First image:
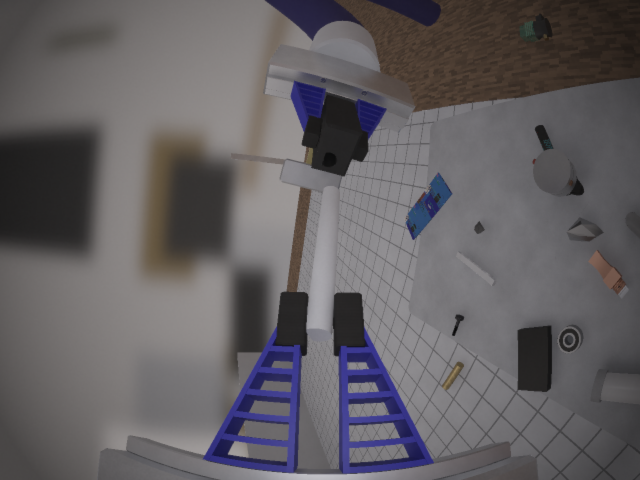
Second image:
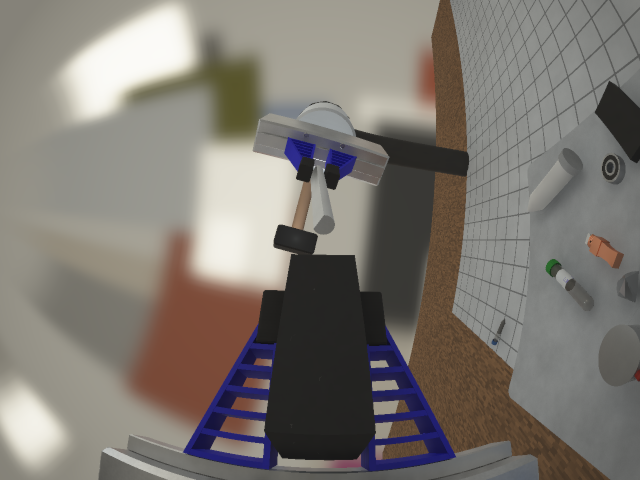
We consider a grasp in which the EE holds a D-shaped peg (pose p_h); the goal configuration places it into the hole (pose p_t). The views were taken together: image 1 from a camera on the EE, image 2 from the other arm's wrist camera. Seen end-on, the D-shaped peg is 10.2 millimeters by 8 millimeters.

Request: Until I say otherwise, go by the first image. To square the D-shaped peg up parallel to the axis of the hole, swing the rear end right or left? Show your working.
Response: Tip at (330, 193)
50 mm back along its center line: (324, 261)
If it were straight, that would be at (331, 265)
The difference has a component of 6.7 px left
At about 2.39 px/mm, that's 6.7 / 2.39 = 2.8 mm
Its rear end leans asin(2.8 / 50) = 3° that way, so its tip points right
Answer: right

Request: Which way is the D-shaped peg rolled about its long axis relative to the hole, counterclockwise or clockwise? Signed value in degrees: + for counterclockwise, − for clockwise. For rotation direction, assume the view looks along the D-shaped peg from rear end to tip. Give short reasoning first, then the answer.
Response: Across its tip, its midline runs from (323, 194) to (337, 192)
Matched to the hole, that would run from (323, 191) to (337, 195)
So it's rolled about 34° counterclockwise
Answer: 34

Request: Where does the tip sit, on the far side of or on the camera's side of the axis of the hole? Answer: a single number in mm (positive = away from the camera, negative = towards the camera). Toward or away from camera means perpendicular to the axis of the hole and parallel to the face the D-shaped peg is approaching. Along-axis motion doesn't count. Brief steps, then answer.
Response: Tip at (330, 193), hole at (328, 160)
Gap along the axis ≈ 27.8 mm
Pushed straight in, it lands at (330, 167)
Its miss has a component of 7.5 px away from the camera
Scale that way ≈ 1.35 px/mm
Offset = 7.5 / 1.35 = 5.6 mm
Answer: 5.6

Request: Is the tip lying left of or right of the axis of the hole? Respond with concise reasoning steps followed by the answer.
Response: Tip at (330, 193), hole at (328, 160)
Gap along the axis ≈ 27.8 mm
Pushed straight in, it lands at (330, 167)
Its miss has a component of 2.1 px right
Scale that way ≈ 1.59 px/mm
Offset = 2.1 / 1.59 = 1.3 mm
Answer: right

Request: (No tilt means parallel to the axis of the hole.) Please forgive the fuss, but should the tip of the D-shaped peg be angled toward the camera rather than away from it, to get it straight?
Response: Yes

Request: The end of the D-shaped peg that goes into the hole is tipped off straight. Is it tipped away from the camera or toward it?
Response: away
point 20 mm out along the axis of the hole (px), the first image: (328, 177)
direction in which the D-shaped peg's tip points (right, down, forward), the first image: [0.08, -0.69, 0.72]
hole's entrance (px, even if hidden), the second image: (315, 272)
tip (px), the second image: (323, 225)
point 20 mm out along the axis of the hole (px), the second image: (317, 243)
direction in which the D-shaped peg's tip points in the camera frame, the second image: [0.05, 0.52, -0.85]
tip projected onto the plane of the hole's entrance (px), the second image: (323, 262)

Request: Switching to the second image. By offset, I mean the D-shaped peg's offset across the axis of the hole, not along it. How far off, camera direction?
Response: 4.9 mm too close to the camera.

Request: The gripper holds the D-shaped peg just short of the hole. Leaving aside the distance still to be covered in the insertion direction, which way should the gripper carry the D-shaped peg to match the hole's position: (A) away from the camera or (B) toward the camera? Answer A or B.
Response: A

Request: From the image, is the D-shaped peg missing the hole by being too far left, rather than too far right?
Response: No

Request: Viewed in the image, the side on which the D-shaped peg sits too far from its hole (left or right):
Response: Right
